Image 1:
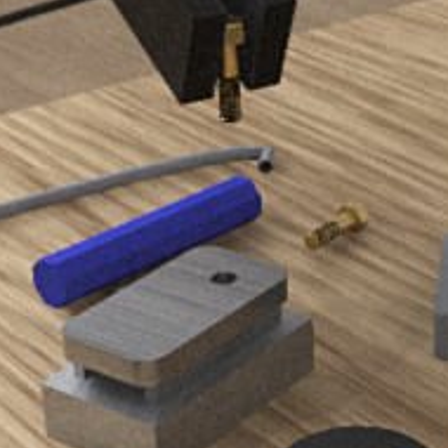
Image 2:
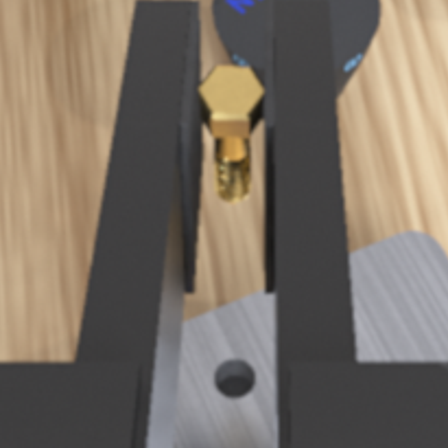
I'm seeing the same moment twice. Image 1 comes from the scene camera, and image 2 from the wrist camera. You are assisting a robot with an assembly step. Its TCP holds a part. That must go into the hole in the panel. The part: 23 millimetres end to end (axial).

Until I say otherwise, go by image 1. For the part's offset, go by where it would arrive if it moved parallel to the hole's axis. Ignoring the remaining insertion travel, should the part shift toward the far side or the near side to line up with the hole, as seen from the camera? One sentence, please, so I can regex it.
It should shift toward the far side.
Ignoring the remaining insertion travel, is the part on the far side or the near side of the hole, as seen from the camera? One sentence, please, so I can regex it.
It is on the near side.
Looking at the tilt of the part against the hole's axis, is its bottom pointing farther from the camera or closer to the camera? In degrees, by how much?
0°
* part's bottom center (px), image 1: [231, 120]
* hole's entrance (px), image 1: [223, 278]
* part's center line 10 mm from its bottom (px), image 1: [228, 76]
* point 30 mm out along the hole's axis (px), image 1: [217, 158]
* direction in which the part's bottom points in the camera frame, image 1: [0.01, 0.89, 0.45]
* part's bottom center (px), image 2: [232, 187]
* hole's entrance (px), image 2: [234, 378]
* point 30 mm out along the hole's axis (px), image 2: [231, 287]
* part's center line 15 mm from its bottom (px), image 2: [231, 125]
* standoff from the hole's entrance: 42.0 mm
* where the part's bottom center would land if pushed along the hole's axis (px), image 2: [236, 327]
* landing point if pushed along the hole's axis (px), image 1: [240, 292]
